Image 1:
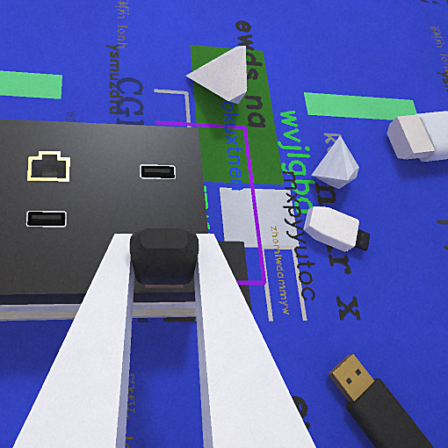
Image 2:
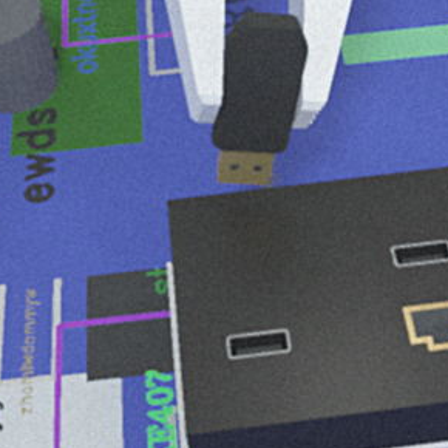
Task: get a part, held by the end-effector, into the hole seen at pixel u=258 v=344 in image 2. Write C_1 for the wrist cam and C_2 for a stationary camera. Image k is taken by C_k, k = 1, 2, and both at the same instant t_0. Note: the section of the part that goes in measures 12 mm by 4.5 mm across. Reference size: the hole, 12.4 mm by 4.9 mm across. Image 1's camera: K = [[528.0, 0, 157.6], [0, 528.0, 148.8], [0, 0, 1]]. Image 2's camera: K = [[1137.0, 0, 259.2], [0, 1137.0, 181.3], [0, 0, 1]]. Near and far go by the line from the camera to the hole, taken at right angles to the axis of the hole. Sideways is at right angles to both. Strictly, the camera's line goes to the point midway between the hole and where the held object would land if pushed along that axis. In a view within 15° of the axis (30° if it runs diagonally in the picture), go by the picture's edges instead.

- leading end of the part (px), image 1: (164, 280)
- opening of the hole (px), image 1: (157, 171)
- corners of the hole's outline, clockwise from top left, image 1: (140, 165), (173, 166), (174, 178), (141, 177)
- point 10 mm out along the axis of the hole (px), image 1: (162, 160)
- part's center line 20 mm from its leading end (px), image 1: (164, 265)
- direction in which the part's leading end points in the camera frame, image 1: [0.01, 0.44, 0.90]
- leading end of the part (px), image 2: (242, 177)
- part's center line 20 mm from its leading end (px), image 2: (254, 115)
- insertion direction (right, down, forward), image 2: [0.05, 0.66, 0.75]
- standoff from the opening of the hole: 7 mm
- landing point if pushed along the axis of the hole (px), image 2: (244, 197)
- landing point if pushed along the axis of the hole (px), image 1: (160, 285)
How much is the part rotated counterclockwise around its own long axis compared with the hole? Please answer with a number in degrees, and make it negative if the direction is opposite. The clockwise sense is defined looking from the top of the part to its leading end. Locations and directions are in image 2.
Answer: -3
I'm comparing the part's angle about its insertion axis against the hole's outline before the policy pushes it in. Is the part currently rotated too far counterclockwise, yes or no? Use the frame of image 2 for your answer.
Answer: No.
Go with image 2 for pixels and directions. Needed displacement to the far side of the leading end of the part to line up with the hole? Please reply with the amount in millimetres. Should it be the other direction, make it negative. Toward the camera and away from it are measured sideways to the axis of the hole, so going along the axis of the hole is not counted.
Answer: -41
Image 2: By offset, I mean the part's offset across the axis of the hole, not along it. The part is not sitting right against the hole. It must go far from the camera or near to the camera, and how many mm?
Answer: Near to the camera, by 41 mm.
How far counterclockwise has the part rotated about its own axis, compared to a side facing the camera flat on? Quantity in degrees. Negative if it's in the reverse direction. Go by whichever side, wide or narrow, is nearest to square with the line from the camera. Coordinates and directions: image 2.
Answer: 11
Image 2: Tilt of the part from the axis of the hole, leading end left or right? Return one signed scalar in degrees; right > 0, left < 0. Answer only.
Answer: -11
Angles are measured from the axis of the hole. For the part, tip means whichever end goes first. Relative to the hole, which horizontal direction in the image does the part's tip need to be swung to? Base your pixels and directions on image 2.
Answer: Right
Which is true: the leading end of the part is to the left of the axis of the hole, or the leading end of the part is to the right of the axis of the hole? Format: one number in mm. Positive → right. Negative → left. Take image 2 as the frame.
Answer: 0
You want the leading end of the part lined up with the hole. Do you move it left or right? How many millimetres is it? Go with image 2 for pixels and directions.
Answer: 0 mm
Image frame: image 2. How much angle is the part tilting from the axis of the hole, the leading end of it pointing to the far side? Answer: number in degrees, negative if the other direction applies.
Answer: -1
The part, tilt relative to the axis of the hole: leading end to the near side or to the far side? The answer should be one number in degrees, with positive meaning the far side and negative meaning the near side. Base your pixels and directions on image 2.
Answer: -1
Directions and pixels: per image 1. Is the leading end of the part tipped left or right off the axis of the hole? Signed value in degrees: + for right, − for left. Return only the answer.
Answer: 9
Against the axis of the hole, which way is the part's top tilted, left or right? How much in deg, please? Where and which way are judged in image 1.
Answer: 9 degrees left
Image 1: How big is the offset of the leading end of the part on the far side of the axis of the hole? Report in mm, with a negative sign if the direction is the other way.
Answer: -36
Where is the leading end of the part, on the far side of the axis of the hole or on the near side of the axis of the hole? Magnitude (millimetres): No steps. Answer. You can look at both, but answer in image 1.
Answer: 36 mm to the near side
